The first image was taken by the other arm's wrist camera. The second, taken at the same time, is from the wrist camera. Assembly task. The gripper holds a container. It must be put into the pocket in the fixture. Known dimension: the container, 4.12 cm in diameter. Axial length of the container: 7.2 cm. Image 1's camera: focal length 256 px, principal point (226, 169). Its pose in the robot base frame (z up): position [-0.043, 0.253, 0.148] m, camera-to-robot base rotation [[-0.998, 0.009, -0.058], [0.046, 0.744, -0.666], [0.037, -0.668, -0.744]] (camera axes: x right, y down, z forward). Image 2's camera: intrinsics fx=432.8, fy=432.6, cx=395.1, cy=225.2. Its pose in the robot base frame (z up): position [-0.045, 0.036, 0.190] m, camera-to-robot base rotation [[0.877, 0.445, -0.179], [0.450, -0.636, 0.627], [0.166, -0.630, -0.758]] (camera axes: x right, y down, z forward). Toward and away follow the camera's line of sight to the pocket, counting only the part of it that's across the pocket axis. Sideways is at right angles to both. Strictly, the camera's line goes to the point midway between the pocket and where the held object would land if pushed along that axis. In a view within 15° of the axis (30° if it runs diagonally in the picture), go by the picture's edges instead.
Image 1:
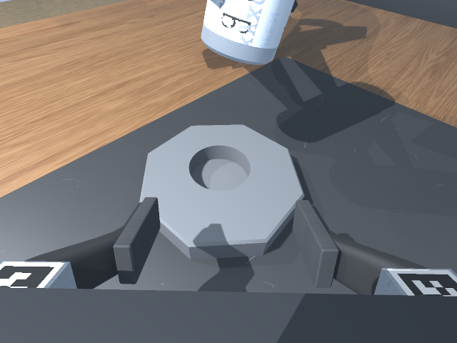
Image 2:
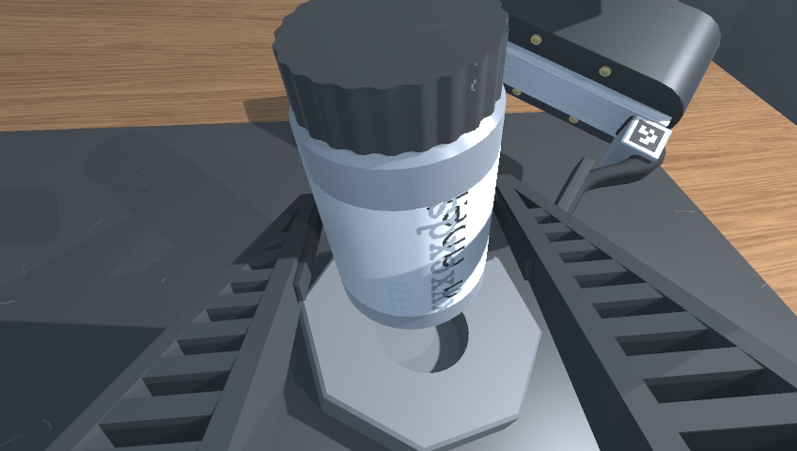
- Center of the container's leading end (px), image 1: (236, 50)
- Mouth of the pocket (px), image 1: (219, 166)
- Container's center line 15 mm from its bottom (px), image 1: (245, 20)
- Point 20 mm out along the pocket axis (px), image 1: (220, 144)
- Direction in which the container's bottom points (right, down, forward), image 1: [-0.25, 0.73, 0.64]
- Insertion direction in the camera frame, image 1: [-0.04, 0.67, 0.74]
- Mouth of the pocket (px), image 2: (422, 326)
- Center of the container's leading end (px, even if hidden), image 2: (412, 268)
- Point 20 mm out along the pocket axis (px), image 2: (433, 303)
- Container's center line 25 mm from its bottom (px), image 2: (406, 211)
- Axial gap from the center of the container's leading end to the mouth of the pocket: 69 mm
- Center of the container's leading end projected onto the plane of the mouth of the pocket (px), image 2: (379, 360)
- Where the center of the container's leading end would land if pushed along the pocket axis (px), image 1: (230, 142)
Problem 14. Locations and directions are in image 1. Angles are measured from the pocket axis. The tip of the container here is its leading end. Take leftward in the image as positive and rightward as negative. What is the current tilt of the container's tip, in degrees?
12°
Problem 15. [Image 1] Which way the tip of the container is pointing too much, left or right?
It points too much to the left.
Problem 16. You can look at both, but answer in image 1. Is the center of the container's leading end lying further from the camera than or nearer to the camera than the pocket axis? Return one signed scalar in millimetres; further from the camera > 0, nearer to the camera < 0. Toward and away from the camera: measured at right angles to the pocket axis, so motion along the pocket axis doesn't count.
24
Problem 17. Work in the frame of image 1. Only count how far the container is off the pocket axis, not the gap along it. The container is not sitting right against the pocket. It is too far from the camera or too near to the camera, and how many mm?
Too far from the camera, by 24 mm.
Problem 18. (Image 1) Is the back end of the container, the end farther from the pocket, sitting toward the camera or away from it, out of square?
Away from it
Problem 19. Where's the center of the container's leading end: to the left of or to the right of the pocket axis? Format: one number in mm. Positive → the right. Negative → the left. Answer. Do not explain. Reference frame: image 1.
7
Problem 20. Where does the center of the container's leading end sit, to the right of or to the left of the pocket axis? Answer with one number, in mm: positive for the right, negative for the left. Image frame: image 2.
-11
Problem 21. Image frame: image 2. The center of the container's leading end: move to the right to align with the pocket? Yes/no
Yes
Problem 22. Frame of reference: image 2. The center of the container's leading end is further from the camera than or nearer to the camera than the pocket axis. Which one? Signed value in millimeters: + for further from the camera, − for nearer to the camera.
-23
